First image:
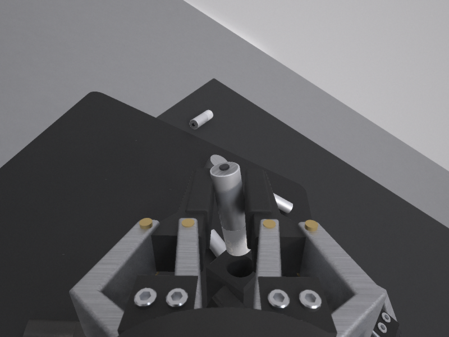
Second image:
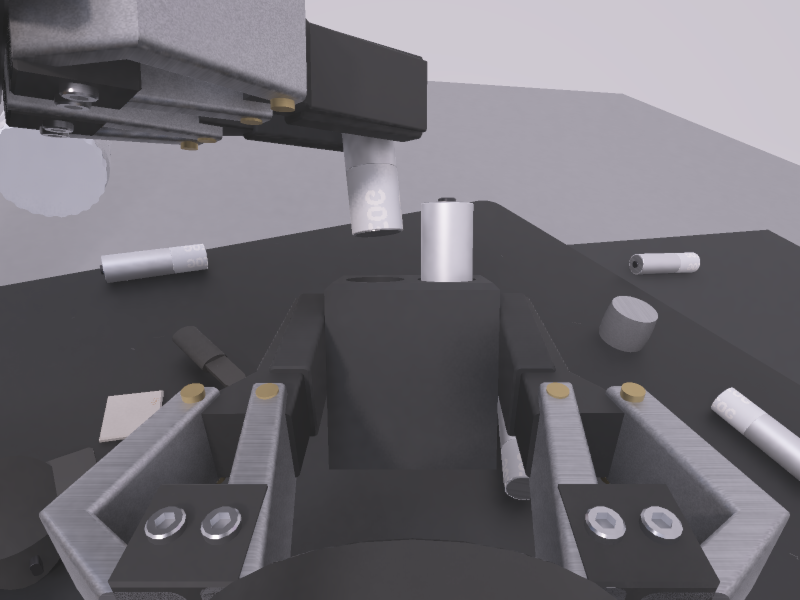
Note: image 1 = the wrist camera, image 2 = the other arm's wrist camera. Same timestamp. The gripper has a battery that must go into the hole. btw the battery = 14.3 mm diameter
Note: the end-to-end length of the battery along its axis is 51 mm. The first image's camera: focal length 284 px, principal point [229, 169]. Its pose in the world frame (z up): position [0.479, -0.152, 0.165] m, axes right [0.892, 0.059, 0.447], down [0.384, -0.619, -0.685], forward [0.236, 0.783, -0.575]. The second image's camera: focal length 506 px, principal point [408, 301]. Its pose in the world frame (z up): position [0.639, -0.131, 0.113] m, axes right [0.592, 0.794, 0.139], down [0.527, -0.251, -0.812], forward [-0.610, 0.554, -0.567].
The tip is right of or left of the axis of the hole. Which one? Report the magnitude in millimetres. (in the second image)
right, 1.0 mm
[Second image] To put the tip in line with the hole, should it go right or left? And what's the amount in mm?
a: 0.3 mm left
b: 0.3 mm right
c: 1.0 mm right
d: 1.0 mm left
d
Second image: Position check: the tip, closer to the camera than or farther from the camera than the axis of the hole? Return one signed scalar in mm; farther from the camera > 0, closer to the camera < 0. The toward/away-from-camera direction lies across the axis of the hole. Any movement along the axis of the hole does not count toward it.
1.7
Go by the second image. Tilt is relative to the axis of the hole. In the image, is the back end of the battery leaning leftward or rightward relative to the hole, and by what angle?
Leftward, 5°
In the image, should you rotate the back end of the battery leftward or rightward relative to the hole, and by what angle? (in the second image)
Rightward, 5°
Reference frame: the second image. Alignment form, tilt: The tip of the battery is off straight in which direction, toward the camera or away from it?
The tip is off straight by 8° toward the camera.
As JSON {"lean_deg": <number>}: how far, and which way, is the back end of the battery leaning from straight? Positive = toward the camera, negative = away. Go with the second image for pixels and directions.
{"lean_deg": -8}
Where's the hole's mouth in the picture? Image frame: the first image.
[239, 265]
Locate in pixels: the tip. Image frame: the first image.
[239, 246]
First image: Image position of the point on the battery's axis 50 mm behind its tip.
[224, 168]
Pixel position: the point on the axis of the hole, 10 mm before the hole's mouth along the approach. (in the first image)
[240, 252]
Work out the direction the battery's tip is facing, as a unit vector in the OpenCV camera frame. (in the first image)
[0.15, 0.87, 0.47]
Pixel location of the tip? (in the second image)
[378, 233]
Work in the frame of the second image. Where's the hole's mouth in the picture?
[375, 279]
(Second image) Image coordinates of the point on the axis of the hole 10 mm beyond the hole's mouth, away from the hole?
[374, 243]
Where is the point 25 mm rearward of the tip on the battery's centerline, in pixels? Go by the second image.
[368, 144]
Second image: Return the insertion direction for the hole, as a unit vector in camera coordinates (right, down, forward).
[0.00, 0.99, 0.14]
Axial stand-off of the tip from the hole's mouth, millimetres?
12.7 mm
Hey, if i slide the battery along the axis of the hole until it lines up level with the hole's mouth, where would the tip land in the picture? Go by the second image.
[378, 278]
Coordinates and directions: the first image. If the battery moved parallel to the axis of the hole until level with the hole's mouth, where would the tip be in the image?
[238, 263]
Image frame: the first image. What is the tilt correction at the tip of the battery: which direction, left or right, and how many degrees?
Left, 9°
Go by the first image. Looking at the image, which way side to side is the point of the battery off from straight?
Right
